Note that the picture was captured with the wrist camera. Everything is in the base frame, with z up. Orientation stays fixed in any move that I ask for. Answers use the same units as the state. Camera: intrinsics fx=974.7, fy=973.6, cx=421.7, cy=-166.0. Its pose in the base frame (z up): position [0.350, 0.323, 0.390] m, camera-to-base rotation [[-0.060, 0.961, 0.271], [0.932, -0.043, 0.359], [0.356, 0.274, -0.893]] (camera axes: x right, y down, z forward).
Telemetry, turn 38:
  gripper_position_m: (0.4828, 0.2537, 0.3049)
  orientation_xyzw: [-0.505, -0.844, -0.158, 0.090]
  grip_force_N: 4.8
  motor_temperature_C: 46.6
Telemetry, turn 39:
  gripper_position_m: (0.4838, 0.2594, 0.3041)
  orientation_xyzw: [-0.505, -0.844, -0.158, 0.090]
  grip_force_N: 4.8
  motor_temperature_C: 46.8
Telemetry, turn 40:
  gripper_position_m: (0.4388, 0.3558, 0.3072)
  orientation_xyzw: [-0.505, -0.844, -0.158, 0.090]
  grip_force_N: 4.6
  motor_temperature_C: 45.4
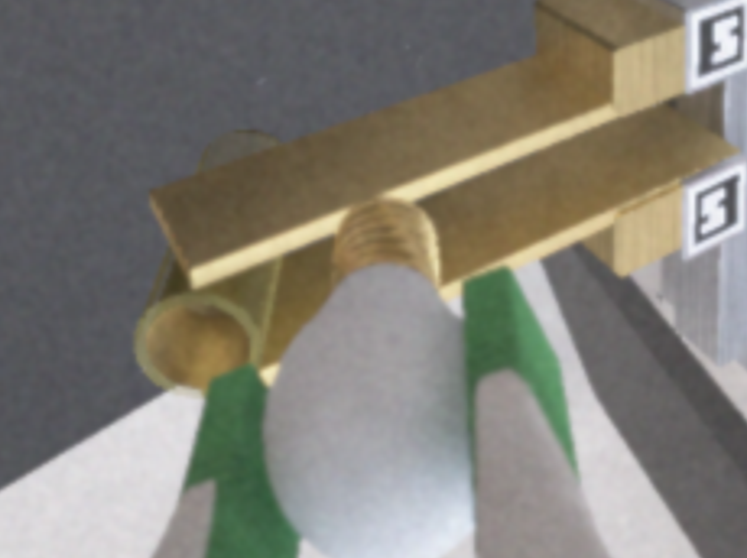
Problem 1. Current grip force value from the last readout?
4.6 N
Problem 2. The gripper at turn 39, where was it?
(0.4838, 0.2594, 0.3041)
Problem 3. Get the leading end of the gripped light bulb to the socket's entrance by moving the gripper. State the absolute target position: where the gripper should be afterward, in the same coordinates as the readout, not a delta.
(0.4600, 0.3321, 0.2967)
